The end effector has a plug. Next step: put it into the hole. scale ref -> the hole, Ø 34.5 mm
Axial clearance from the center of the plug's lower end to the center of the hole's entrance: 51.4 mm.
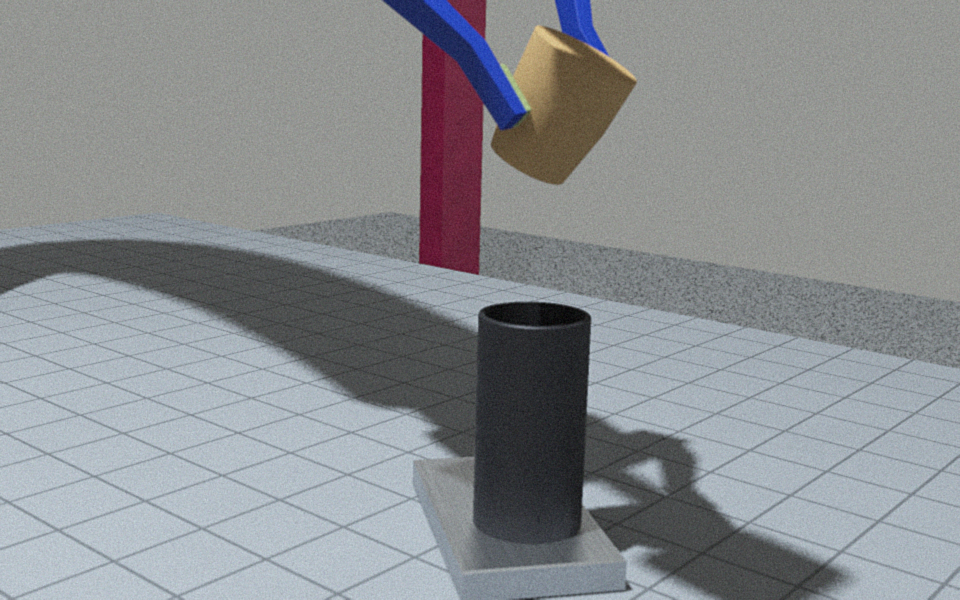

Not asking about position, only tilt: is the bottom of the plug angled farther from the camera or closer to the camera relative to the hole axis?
Farther
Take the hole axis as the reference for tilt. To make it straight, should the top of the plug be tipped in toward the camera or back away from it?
It should be tipped 12 degrees back away from the camera.
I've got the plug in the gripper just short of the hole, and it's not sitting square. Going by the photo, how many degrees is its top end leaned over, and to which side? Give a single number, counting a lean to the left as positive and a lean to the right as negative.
-26°
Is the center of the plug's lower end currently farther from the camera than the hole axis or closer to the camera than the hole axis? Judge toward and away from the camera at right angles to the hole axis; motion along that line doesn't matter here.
Closer
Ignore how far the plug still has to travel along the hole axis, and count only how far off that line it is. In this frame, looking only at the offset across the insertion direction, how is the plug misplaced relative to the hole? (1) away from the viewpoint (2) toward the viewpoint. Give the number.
2
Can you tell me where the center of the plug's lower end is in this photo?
[527, 162]
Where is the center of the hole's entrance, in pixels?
[534, 313]
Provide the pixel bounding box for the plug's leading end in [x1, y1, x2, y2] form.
[490, 140, 563, 184]
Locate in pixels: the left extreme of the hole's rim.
[483, 311]
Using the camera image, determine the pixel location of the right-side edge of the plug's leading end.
[564, 180]
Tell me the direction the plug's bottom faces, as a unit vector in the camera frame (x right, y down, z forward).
[-0.45, 0.81, 0.39]
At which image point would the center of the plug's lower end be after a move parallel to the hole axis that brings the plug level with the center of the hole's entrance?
[522, 316]
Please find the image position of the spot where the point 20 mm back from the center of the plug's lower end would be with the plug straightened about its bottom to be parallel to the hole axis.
[529, 99]
